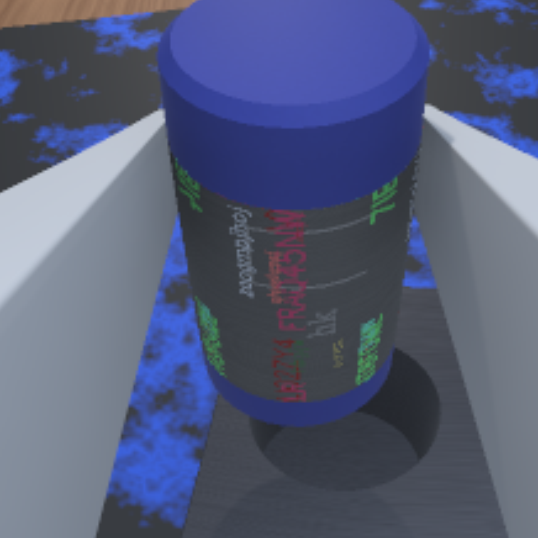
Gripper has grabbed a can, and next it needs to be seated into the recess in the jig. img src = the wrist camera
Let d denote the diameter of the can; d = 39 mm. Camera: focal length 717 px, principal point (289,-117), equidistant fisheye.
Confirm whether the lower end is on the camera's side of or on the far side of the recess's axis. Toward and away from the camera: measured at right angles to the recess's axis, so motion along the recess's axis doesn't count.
far side
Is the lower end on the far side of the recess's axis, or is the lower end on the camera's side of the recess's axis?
far side
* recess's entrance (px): (345,409)
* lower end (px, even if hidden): (298,353)
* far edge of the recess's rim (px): (345,336)
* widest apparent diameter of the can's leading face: 167 px
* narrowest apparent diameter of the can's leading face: 130 px
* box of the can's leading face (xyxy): [214, 291, 381, 422]
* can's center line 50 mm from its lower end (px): (295,191)
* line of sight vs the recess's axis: 29°
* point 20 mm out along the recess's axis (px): (348,365)
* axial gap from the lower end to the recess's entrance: 19.3 mm
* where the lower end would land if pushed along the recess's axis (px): (298,395)
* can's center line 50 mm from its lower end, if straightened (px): (295,191)
